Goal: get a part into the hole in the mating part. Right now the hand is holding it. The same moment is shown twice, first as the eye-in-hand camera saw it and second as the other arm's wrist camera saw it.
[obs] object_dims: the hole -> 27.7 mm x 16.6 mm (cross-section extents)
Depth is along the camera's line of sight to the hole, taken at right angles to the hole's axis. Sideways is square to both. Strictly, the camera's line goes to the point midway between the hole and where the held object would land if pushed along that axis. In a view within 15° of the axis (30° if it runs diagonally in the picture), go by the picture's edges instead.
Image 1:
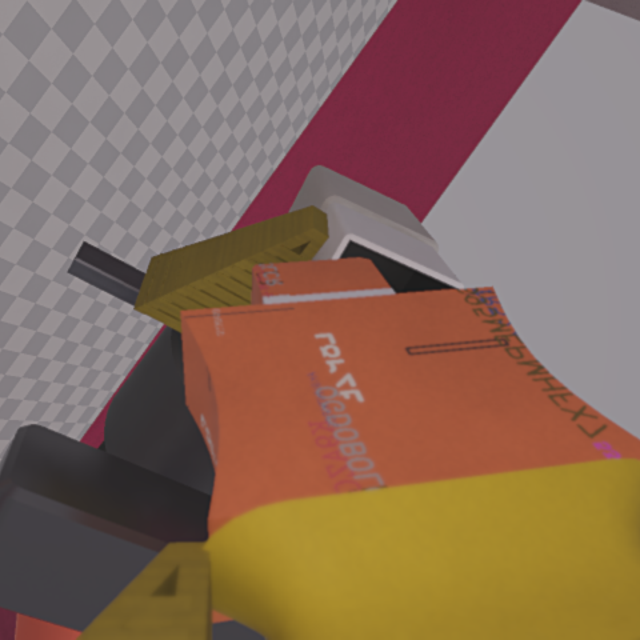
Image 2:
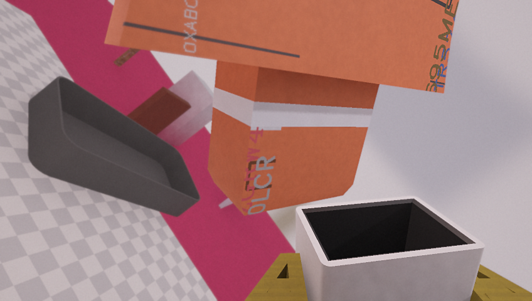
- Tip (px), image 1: [306, 285]
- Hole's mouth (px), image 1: [384, 296]
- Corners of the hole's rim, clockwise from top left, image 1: [350, 243], [453, 289], [414, 344], [315, 303]
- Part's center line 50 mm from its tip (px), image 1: [398, 468]
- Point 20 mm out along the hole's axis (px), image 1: [407, 341]
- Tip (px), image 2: [280, 189]
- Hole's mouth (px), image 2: [378, 224]
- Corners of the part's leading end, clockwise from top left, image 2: [214, 182], [303, 172], [343, 195], [244, 215]
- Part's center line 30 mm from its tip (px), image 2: [310, 15]
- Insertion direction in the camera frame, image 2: [0.03, 0.95, 0.31]
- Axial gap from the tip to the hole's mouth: 10.7 mm
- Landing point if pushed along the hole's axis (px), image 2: [280, 237]
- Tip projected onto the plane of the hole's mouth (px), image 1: [301, 265]
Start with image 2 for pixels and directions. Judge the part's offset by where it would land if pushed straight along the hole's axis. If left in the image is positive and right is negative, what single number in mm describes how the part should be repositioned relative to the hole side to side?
-19.4 mm
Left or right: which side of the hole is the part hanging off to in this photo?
left
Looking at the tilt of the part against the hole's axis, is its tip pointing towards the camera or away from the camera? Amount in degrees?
Towards, 3.2°
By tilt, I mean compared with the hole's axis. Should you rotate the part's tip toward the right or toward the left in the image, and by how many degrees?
Toward the right, 9.1°
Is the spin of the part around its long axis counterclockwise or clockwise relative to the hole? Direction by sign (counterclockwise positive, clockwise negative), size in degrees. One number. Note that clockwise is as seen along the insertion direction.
24.6
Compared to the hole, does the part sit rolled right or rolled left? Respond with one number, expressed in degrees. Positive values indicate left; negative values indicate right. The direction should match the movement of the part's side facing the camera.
-24.6
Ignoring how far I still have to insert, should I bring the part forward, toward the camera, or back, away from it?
I should bring it back.
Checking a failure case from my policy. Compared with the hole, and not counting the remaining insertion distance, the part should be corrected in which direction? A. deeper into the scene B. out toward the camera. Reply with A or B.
A
